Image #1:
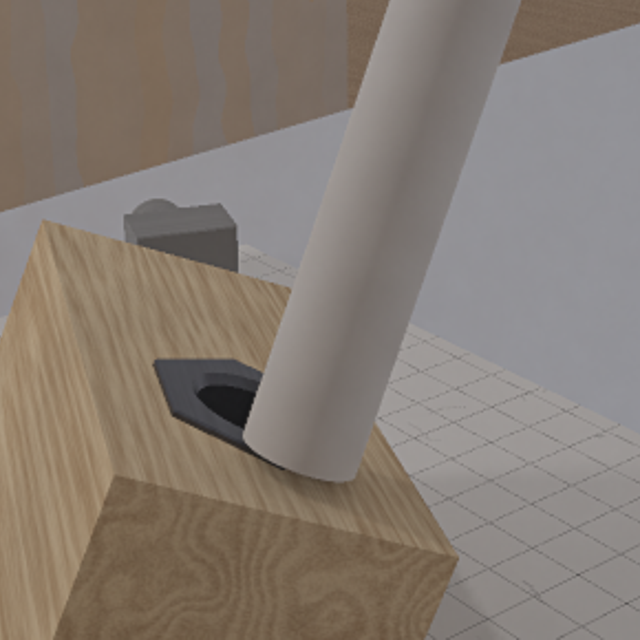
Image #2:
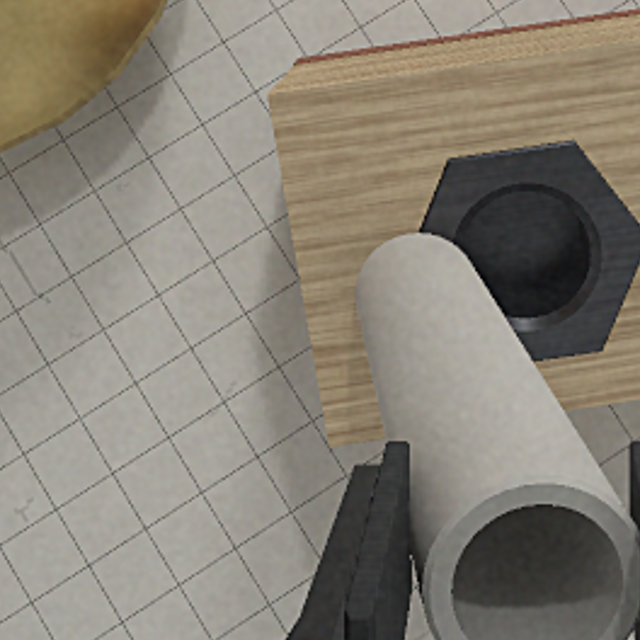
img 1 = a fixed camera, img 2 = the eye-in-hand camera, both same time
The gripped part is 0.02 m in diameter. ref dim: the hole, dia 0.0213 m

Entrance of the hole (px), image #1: x=256, y=406
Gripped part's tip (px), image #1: x=299, y=454
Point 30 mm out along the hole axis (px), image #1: x=316, y=255
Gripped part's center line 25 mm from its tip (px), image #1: x=346, y=316
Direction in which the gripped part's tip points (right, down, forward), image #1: [-0.31, 0.95, 0.11]
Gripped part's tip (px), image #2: x=417, y=293
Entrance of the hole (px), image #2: x=526, y=257
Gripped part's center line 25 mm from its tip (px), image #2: x=433, y=332
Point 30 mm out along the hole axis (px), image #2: x=541, y=304
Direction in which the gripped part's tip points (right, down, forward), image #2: [-0.16, -0.18, 0.97]
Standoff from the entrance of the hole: 1.1 mm
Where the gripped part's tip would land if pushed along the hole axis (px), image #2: x=417, y=292
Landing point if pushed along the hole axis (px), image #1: x=296, y=460

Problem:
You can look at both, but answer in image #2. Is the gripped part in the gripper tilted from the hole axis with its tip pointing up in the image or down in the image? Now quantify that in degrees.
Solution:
1° down

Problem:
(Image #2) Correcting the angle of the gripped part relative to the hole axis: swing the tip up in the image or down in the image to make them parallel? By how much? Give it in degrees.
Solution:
1° up

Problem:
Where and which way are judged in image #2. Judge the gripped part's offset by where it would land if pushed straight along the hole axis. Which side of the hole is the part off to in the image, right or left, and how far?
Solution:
Left, 17.8 mm

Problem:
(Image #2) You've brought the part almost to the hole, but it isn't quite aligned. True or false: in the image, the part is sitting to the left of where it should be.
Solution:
True

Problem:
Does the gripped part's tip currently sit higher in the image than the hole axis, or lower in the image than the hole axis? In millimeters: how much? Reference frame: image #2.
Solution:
5.5 mm lower

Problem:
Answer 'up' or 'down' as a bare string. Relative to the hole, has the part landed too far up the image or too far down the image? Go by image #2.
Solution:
down

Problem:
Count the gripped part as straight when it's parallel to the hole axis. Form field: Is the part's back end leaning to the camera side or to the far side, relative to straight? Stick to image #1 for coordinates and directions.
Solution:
The back end leans 5° to the far side.

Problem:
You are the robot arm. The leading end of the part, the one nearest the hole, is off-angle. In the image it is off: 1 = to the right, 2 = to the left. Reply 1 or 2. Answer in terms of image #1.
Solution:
1

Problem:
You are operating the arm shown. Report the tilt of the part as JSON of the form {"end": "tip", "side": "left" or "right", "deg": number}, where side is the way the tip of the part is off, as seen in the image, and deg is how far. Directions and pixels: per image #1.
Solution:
{"end": "tip", "side": "right", "deg": 3}
